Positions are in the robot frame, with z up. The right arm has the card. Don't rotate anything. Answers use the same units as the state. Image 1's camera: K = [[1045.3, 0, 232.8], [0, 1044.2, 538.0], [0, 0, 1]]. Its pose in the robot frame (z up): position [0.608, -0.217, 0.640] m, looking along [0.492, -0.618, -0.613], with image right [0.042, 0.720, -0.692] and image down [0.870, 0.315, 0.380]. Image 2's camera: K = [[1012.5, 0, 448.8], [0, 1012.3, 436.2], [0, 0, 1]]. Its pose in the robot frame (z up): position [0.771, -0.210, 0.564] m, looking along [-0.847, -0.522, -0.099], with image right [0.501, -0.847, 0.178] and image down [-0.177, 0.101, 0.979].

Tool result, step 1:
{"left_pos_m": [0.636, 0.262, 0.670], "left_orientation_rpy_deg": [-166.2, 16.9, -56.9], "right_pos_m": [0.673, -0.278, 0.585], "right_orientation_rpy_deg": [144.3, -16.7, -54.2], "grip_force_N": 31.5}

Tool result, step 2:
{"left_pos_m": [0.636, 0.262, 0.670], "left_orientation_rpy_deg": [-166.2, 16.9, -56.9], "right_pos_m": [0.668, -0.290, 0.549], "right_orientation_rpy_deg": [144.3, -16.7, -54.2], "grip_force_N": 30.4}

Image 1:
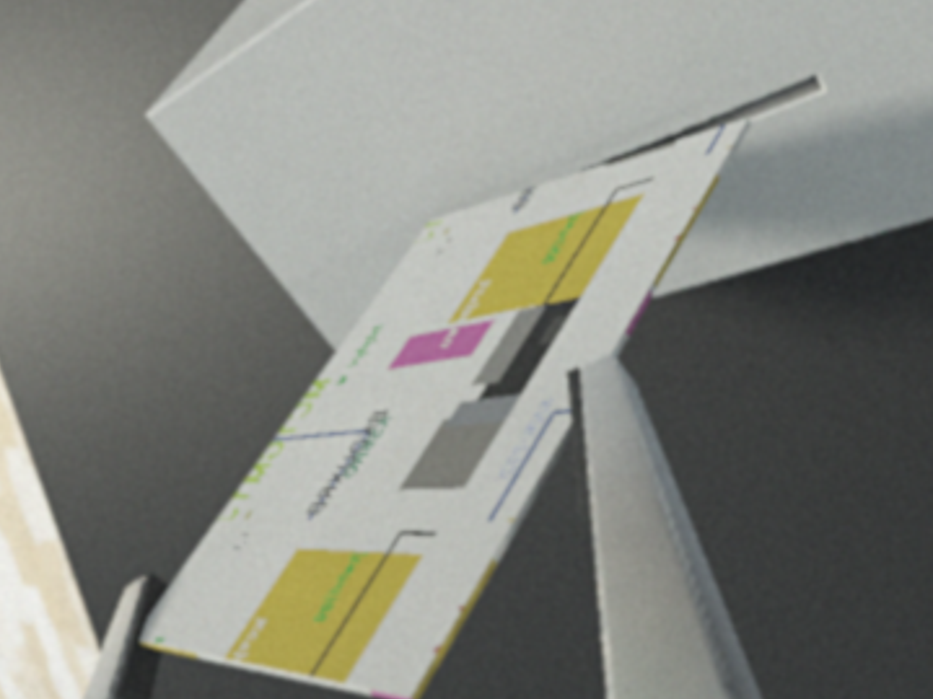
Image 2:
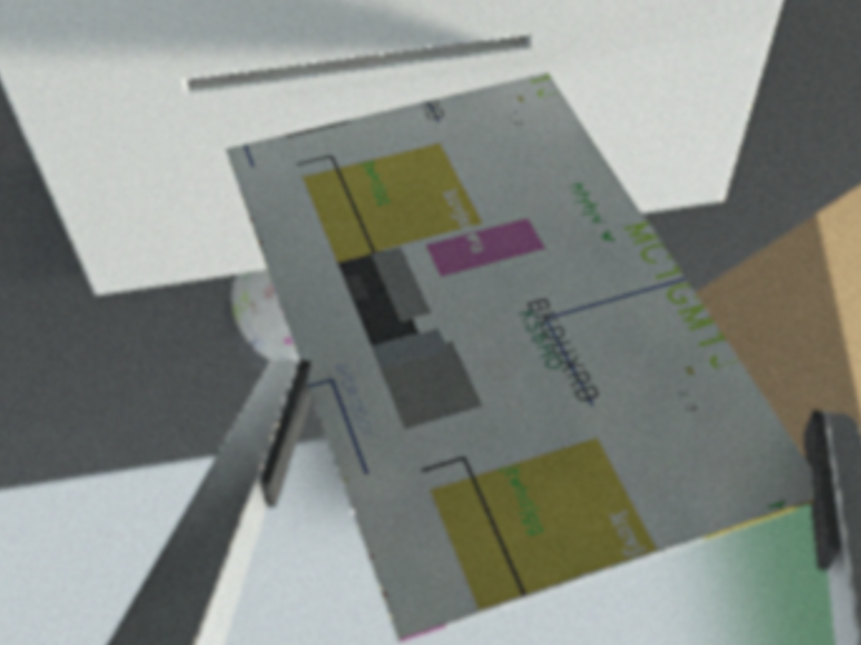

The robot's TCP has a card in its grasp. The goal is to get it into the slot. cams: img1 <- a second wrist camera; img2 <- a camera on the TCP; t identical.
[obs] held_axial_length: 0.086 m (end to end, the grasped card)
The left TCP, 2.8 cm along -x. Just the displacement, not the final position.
[-0.028, 0.000, 0.000]

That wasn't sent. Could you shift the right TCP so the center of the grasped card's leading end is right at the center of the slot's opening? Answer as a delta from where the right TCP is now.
[-0.001, 0.003, -0.008]

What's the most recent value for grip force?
30.4 N

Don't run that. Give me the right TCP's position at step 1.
[0.673, -0.278, 0.585]

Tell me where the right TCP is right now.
[0.668, -0.290, 0.549]
